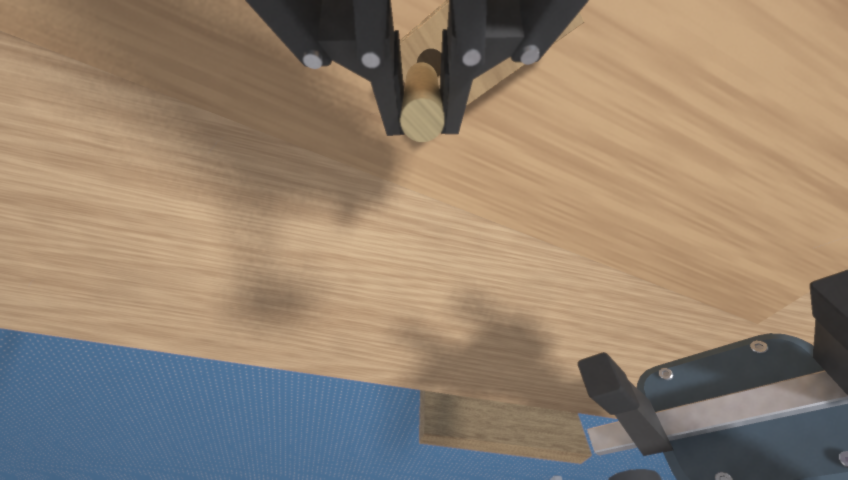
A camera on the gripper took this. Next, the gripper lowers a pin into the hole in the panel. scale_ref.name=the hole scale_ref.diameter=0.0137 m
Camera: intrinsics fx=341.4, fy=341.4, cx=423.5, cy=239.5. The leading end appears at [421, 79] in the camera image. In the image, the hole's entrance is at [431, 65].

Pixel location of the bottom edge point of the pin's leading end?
[421, 96]

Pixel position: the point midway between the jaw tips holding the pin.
[422, 114]

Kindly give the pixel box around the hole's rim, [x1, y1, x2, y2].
[416, 48, 445, 80]

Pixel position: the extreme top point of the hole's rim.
[431, 48]

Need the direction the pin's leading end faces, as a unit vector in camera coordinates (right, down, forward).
[-0.01, -0.62, 0.79]

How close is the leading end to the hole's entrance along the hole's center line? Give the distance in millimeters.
Hard to tell from nearly end-on: about 20 to 39 mm. A look from the side would help.

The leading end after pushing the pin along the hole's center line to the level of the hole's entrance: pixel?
[422, 68]

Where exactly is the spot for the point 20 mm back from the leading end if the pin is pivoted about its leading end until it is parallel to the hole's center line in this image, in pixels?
[420, 92]

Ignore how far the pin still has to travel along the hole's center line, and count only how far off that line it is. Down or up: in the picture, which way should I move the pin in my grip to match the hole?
up

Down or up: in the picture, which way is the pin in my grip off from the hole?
down

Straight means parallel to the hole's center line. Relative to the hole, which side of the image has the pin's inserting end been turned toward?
Left

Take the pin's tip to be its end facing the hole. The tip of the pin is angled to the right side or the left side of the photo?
It is angled to the left side.

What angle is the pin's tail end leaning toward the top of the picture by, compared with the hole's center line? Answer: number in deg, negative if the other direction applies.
-1

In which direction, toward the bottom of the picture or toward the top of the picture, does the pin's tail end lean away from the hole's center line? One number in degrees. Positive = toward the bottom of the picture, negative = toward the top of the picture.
1

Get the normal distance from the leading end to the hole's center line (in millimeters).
4.2 mm
